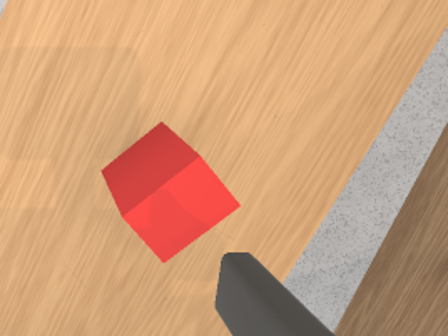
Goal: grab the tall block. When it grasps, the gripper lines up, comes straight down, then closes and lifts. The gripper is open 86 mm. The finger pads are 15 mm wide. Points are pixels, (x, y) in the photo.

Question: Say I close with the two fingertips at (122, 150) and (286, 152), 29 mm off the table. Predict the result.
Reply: It slips out as the fingers close.
